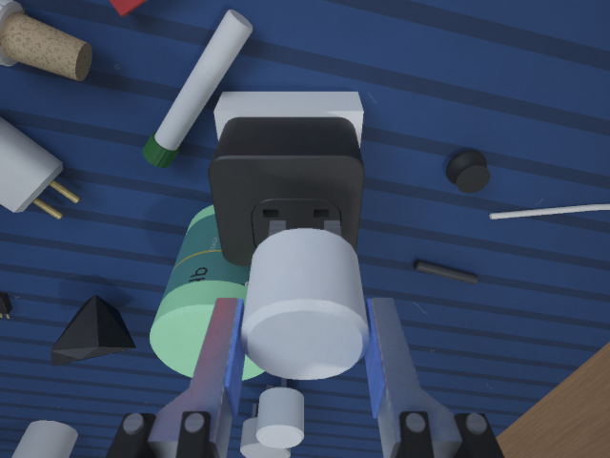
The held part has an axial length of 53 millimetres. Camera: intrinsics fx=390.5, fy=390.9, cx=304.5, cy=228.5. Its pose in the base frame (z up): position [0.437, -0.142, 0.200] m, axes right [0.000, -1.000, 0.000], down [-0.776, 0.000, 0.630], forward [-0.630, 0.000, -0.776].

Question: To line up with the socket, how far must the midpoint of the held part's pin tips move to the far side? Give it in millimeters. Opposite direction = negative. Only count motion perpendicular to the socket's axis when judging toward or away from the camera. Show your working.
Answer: Tip at (304, 241), socket at (296, 230)
Gap along the axis ≈ 10.5 mm
Pushed straight in, it lands at (304, 225)
Its miss has a component of 4.8 px to the near side
Scale that way ≈ 1.74 px/mm
Offset = 4.8 / 1.74 = 2.8 mm
Final answer: 2.8
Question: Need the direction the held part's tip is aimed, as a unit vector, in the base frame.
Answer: [0.00, 0.00, -1.00]
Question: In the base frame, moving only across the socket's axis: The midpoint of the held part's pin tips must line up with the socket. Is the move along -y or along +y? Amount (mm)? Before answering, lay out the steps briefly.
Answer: Move right ≈ -3.8 mm, along [-0.02, -1.00, 0.00]
Move to the far side ≈ 2.8 mm, along [-1.00, 0.02, 0.00]
y: -3.8 × -1.0 + 2.8 × 0.02 = 3.9 mm
Final answer: +y, 3.9 mm
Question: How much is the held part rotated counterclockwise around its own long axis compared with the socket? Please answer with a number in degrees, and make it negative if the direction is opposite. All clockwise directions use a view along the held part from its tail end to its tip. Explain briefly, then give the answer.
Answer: Across its tip, its midline runs from (271, 241) to (338, 241)
Matched to the socket, that would run from (271, 241) to (338, 241)
So it's rolled about 0°
Final answer: 0
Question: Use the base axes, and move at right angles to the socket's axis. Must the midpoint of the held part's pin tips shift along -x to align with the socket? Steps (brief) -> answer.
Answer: Move right ≈ -3.8 mm, along [-0.02, -1.00, 0.00]
Move to the far side ≈ 2.8 mm, along [-1.00, 0.02, 0.00]
x: -3.8 × -0.02 + 2.8 × -1.0 = -2.7 mm
Final answer: Yes
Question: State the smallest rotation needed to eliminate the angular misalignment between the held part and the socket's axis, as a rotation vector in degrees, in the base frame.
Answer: [0, 0, 0]
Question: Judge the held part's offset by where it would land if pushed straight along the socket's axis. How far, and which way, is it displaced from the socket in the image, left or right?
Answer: 3.8 mm right
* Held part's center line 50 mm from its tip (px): (304, 341)
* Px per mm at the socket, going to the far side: 1.7
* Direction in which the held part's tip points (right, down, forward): [0.00, -0.63, 0.78]
